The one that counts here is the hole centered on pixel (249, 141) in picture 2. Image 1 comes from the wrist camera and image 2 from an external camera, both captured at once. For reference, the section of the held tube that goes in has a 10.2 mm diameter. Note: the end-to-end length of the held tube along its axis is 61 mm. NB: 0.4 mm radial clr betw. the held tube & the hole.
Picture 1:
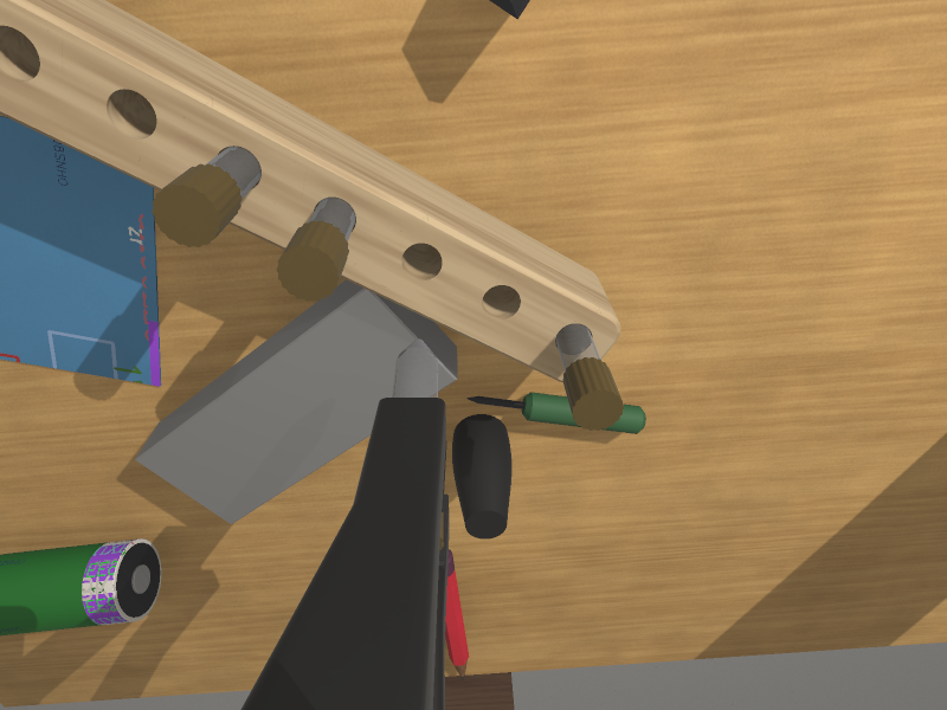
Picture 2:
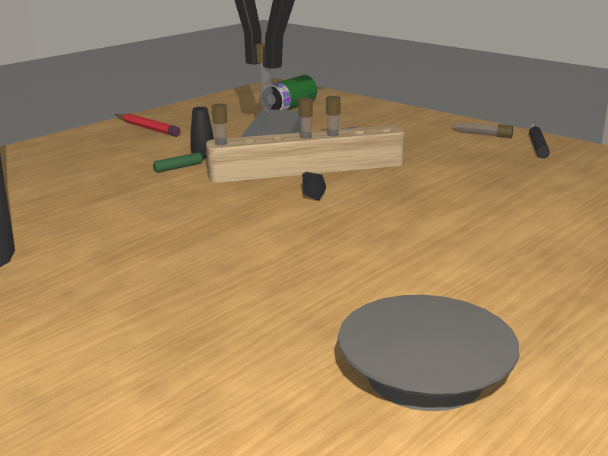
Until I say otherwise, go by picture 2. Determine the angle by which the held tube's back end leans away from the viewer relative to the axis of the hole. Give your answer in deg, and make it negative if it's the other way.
2
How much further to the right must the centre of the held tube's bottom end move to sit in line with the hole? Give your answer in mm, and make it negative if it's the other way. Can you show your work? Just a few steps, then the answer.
Leading end at [267, 114], hole at [249, 141]
Gap along the axis ≈ 19.9 mm
Pushed straight in, it lands at [268, 135]
Its miss has a component of 18.9 px to the right
Scale that way ≈ 1.13 px/mm
Offset = 18.9 / 1.13 = 16.7 mm
=> -16.7
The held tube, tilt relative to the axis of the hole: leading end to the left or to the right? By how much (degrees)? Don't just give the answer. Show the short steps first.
Leading end at [267, 114]
50 mm back along its center line: [264, 56]
If it were straight, that would be at [266, 57]
The difference has a component of 2.0 px to the left
At about 1.17 px/mm, that's 2.0 / 1.17 = 1.7 mm
Its back end leans asin(1.7 / 50) = 2° that way, so its leading end points to the right
=> right, 2 degrees
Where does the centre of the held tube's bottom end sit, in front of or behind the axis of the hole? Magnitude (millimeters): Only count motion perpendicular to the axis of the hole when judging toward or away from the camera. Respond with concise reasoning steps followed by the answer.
Picture 2: leading end at [267, 114], hole at [249, 141]
Picture 1: leading end at [418, 342], hole at [501, 302]
Let g be the gap along the axis, d the offset away from picture 2's camera, and s the offset to the right in picture 2
s ≈ 16.6 mm
In picture 2 it looks 23.4 mm out along the axis: 0.95 g + 0.3 d = 23.4
In picture 1 it looks -22.2 mm across the axis (right is positive): -0.76 d - 0.65 s = -22.2
Solving: g = 19.9 mm, d = 15.0 mm
=> behind, 15.0 mm
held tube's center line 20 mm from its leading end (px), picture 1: [415, 392]
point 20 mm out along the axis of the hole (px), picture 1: [507, 339]
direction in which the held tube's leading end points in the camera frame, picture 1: [-0.04, -0.58, 0.81]
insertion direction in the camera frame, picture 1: [-0.03, -0.54, 0.84]
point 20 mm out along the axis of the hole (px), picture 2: [249, 119]
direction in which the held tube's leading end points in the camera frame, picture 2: [0.04, 0.92, 0.38]
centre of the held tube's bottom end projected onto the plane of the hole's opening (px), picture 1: [421, 305]
